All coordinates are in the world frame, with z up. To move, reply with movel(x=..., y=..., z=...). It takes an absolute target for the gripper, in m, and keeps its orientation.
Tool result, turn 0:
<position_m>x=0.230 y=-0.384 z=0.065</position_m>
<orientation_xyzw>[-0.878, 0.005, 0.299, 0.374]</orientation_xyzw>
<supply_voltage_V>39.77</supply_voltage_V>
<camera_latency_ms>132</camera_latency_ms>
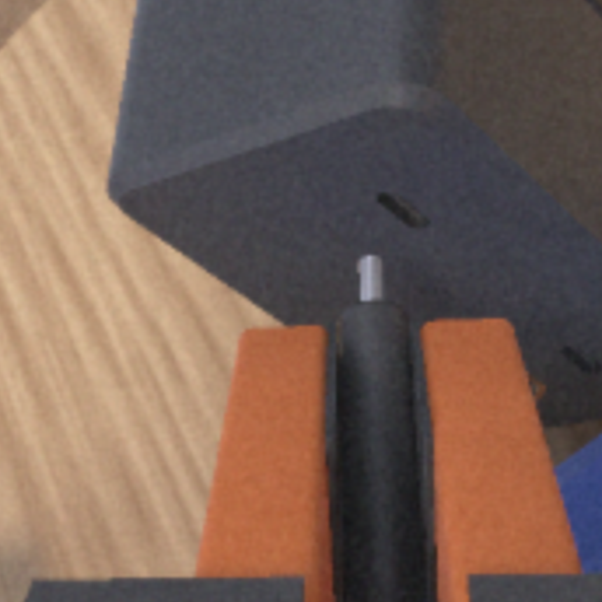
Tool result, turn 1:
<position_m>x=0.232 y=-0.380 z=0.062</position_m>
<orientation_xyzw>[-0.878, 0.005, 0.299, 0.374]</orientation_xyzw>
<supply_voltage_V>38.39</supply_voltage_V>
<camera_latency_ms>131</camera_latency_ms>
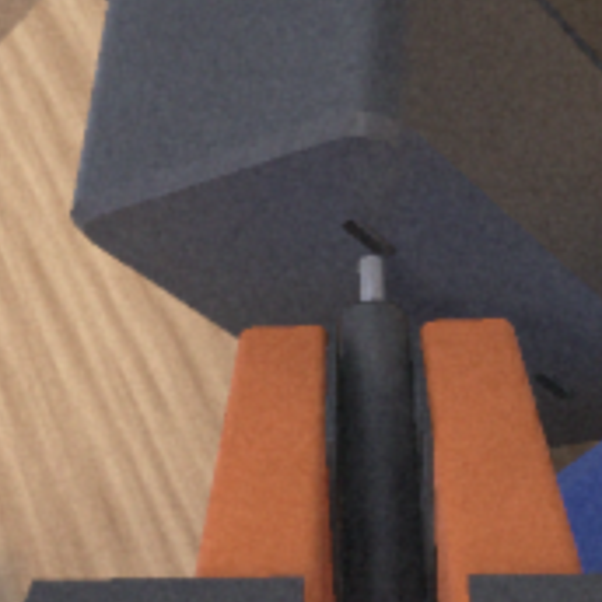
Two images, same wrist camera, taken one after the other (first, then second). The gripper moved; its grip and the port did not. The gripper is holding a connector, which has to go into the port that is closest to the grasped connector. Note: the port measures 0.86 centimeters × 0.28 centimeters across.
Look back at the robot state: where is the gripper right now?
x=0.232 y=-0.380 z=0.062
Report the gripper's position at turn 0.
x=0.230 y=-0.384 z=0.065
